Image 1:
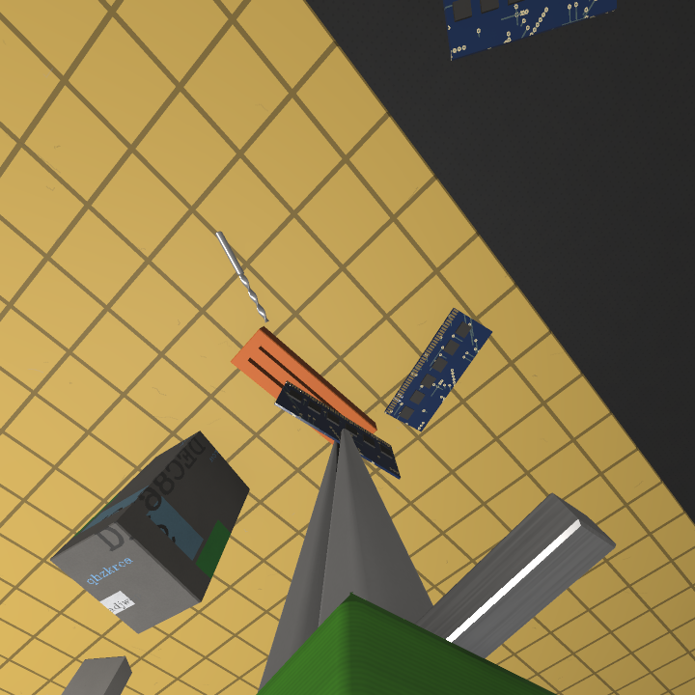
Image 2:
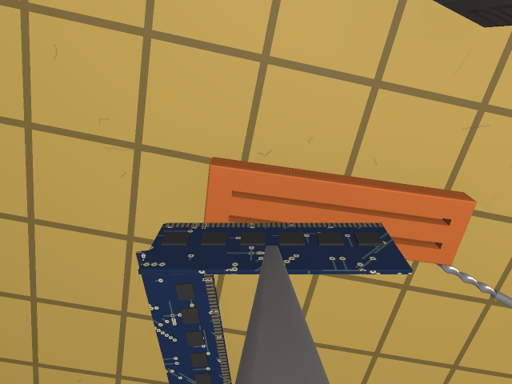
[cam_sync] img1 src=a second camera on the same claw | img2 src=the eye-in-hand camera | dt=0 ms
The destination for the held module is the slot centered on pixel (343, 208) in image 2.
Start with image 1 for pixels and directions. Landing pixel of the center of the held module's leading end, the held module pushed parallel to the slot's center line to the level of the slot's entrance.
[340, 414]
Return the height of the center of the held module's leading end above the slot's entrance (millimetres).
0
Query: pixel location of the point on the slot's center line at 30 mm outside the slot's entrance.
[293, 425]
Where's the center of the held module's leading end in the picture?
[340, 414]
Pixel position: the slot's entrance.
[300, 401]
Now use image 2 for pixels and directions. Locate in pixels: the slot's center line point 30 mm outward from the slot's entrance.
[363, 248]
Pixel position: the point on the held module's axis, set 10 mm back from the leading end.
[273, 236]
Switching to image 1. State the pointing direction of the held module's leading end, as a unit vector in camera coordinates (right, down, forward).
[-0.02, -0.25, 0.97]
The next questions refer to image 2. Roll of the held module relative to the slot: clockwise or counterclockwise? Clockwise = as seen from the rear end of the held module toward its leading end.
Counterclockwise
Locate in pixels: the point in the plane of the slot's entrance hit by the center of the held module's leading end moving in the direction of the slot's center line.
[272, 224]
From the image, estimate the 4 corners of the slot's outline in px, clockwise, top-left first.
[234, 189], [449, 219], [447, 225], [233, 196]
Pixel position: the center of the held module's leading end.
[272, 224]
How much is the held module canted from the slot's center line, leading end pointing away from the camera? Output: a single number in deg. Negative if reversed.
0
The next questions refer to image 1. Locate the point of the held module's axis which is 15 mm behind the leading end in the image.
[340, 426]
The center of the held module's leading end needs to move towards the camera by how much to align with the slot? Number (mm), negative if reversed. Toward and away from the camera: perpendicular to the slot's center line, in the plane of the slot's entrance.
6
